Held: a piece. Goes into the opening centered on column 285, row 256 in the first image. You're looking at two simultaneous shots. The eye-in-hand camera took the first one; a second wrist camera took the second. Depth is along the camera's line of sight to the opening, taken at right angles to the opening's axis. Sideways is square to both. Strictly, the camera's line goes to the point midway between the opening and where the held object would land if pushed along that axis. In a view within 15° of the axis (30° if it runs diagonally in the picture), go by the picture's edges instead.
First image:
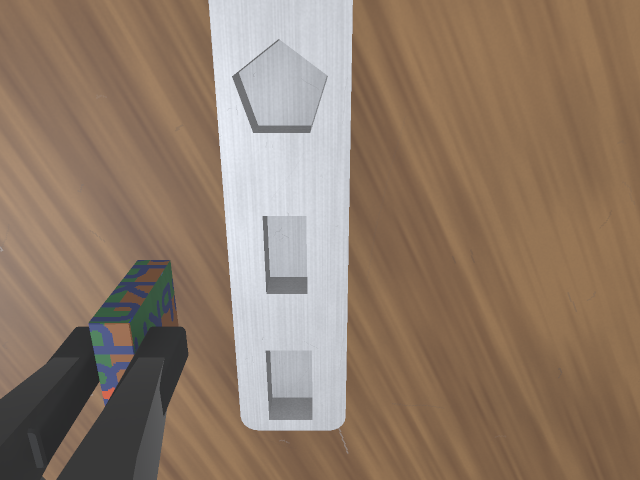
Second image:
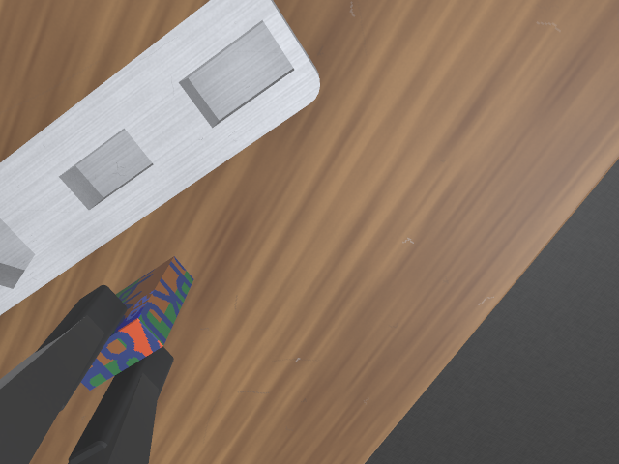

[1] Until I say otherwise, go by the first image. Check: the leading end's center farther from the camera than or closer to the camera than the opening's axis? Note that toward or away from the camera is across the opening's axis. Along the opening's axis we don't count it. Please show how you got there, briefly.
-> The first image: leading end at (159, 296), opening at (285, 256)
The second image: leading end at (153, 287), opening at (105, 170)
Let g be the gap along the axis, d the offset away from the first image's camera, and s the offset to the right in the first image
s ≈ -31.5 mm
In the first image it looks 17.5 mm out along the axis: 0.41 g + 0.89 d + 0.2 s = 17.5
In the second image it looks 11.5 mm out along the axis: 0.45 g - 0.82 d - 0.36 s = 11.5
Solving: g = 26.7 mm, d = 14.4 mm
Answer: farther

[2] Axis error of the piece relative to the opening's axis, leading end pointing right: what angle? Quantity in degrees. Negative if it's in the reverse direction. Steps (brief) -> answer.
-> Leading end at (159, 296)
30 mm back along its center line: (122, 357)
If it were straight, that would be at (121, 357)
The difference has a component of 0.8 px right
At about 4.38 px/mm, that's 0.8 / 4.38 = 0.2 mm
Its tail end leans asin(0.2 / 30) = 0° that way
Answer: 0

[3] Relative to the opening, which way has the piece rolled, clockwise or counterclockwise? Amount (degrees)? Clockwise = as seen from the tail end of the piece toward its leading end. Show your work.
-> Across its leading end, its midline runs from (143, 296) to (175, 296)
Matched to the opening, that would run from (143, 296) to (175, 296)
So it's rolled about 0°
Answer: 0°

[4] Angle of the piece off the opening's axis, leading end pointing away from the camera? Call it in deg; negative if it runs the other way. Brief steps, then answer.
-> If it were straight, the piece would be seen about 33° from end-on
It's seen about 33° from end-on
Its tail end leans 33 - 33 = 0°
Answer: 0
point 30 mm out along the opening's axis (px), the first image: (278, 299)
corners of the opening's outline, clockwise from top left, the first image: (262, 216), (306, 216), (307, 293), (266, 293)
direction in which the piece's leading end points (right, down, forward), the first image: [0.00, -0.38, 0.93]
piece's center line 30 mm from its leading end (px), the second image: (118, 346)
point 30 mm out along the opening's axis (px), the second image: (65, 200)
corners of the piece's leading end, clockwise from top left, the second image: (114, 295), (174, 255), (194, 279), (134, 317)
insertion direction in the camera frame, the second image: [0.00, -0.38, 0.92]
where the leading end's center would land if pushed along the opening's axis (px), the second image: (175, 249)
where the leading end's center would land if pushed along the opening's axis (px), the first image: (182, 258)
